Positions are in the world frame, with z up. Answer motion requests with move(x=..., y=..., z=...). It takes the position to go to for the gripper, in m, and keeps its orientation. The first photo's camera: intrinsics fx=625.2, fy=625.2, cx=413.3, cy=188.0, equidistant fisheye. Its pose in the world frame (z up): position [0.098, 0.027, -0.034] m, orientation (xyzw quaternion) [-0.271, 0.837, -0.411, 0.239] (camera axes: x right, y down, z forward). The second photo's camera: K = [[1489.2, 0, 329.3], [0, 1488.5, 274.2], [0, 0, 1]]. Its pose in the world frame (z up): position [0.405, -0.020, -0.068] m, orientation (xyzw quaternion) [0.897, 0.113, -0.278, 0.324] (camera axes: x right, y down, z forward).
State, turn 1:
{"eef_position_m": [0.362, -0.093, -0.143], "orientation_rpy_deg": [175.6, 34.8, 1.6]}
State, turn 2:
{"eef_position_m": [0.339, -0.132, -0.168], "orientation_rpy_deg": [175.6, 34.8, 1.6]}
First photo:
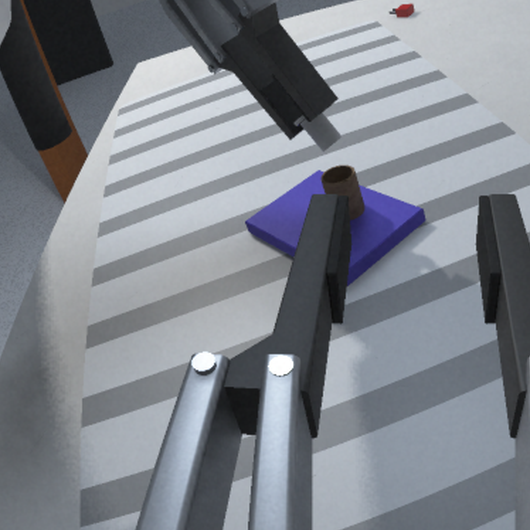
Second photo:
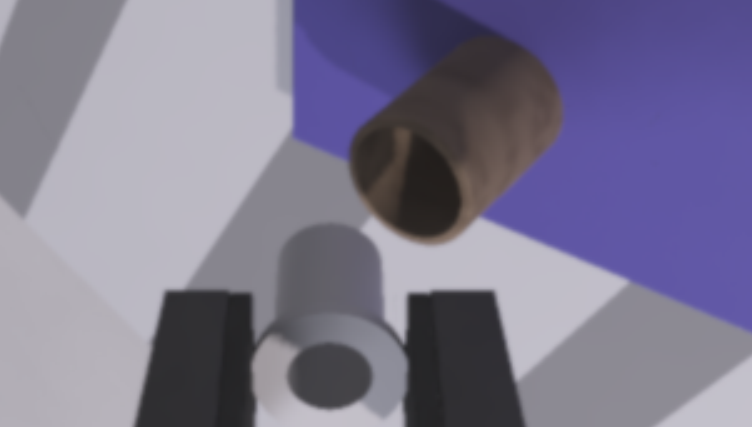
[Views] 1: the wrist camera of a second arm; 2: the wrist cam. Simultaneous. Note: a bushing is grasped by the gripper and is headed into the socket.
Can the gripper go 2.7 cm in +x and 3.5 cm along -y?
move(x=0.366, y=-0.167, z=-0.168)
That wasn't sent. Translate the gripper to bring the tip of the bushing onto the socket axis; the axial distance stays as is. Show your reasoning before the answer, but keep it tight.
Now at [0.339, -0.132, -0.168]
Move by [0.000, 0.002, 0.000]
x: 0.339 + 0.000 = 0.339
y: -0.132 + 0.002 = -0.130
z: -0.168 + 0.000 = -0.168
Answer: move(x=0.339, y=-0.130, z=-0.168)
